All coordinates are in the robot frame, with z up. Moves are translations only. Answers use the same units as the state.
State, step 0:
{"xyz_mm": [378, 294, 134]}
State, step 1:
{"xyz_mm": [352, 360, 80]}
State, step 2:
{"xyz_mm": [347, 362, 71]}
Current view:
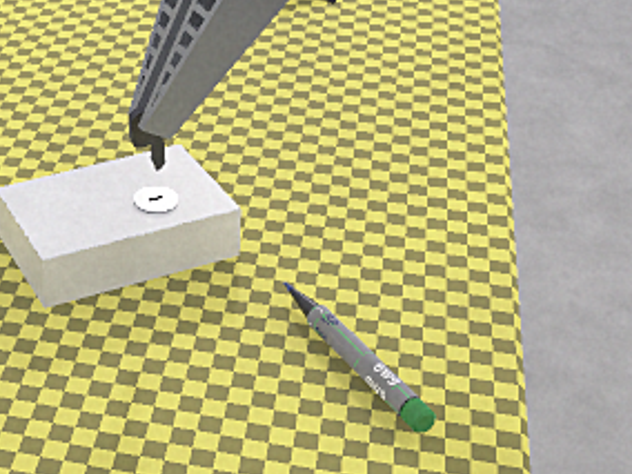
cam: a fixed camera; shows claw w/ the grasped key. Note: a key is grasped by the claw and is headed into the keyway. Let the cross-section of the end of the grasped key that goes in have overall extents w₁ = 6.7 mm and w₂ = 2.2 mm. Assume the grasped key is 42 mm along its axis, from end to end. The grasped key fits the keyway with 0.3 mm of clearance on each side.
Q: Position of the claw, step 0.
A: [378, 294, 134]

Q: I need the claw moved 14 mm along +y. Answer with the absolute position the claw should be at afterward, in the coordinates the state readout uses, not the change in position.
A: [347, 376, 71]
